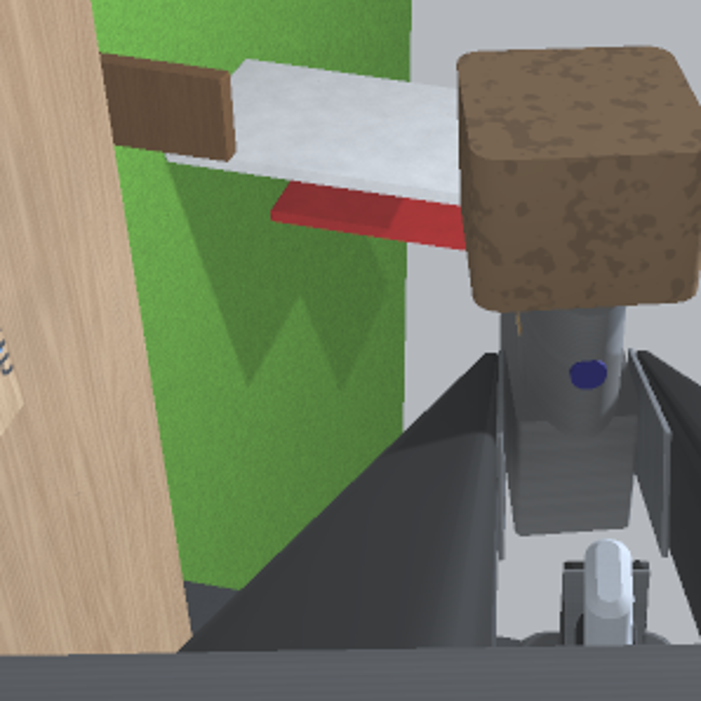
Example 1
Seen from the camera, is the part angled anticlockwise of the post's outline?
Yes
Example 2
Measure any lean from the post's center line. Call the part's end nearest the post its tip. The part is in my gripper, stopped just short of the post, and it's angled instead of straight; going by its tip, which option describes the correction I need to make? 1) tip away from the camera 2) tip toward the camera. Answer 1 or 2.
1
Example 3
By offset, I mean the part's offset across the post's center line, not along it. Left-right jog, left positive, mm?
-7.8 mm
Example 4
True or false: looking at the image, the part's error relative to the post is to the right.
False
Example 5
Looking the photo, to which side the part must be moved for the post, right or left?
Right
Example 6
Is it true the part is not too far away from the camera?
No
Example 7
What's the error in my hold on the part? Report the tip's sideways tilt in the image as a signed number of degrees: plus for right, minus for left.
-3°
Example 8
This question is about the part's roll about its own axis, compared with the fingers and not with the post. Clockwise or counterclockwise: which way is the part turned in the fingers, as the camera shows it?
counterclockwise
